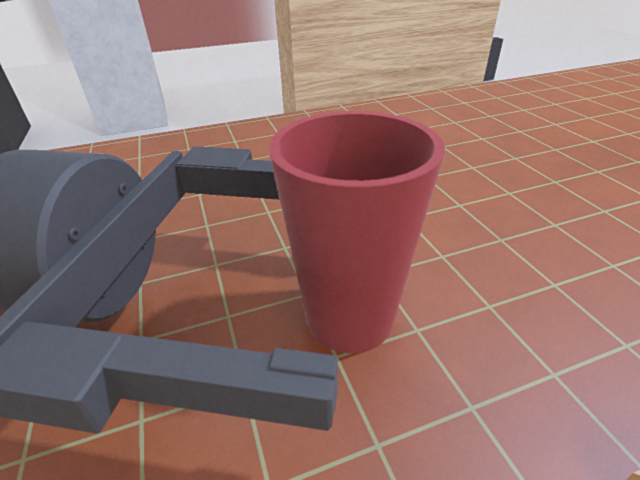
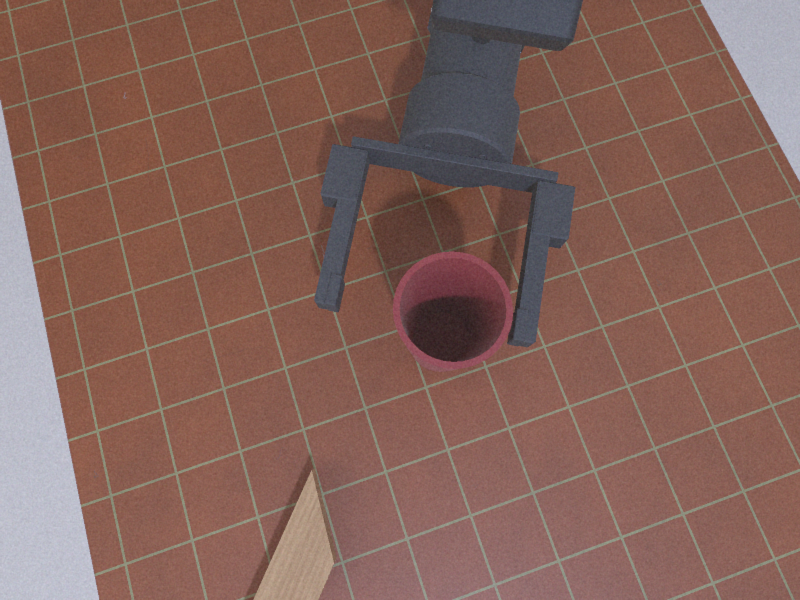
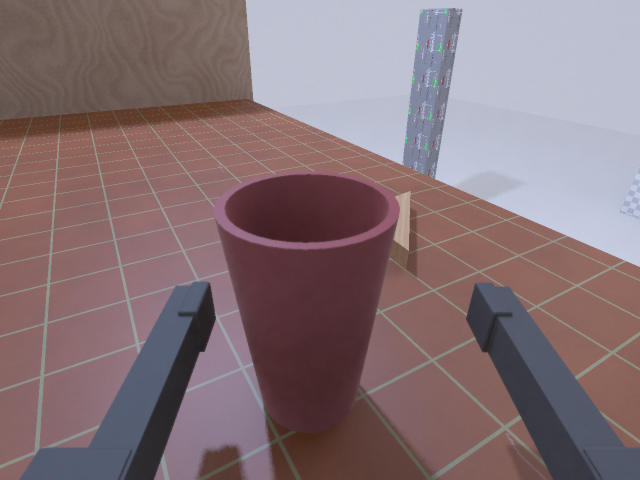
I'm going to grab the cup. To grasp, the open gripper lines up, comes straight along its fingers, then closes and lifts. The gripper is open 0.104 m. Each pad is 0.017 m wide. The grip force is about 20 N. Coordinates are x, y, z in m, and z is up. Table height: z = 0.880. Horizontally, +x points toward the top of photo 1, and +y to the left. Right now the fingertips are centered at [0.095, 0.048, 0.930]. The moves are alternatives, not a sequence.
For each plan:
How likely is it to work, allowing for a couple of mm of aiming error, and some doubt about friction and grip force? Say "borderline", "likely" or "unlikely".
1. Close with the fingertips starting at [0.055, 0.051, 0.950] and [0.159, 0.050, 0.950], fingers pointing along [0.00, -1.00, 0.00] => likely
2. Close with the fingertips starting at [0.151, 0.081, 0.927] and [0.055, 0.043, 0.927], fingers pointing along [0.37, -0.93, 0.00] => unlikely
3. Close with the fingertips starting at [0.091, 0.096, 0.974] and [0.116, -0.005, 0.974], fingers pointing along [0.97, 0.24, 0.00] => likely
